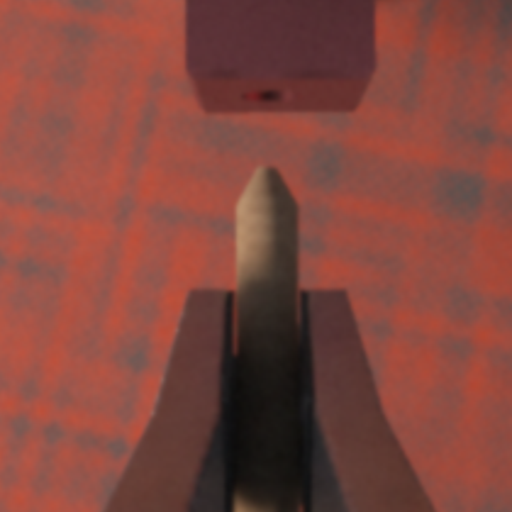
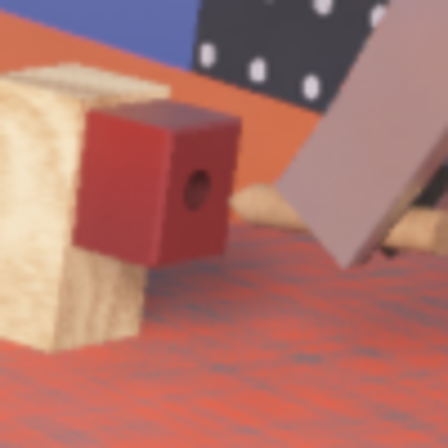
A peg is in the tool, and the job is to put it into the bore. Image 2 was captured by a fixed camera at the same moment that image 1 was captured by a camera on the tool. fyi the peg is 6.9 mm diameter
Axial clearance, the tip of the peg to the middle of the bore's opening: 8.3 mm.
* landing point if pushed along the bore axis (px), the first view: (267, 96)
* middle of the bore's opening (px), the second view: (197, 190)
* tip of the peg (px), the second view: (234, 200)
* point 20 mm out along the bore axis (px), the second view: (293, 215)
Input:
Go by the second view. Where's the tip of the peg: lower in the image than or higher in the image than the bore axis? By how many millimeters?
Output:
0 mm
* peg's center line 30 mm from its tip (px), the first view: (267, 448)
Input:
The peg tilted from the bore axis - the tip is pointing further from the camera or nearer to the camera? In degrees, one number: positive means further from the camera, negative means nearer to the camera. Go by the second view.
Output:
1
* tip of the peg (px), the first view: (267, 168)
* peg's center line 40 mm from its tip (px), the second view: (437, 232)
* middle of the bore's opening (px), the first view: (272, 96)
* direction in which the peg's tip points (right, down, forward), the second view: [-0.65, -0.24, 0.72]
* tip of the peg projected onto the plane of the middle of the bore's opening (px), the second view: (195, 190)
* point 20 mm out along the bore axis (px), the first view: (273, 273)
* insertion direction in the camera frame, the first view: [-0.01, -0.98, 0.22]
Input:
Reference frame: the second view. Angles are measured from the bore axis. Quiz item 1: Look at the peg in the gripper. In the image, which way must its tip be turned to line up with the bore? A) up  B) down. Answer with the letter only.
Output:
A
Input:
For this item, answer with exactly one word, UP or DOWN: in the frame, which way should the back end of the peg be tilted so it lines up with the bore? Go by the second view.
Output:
DOWN
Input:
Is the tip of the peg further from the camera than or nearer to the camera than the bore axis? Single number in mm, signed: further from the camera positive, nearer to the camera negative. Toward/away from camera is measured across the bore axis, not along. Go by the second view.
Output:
-1
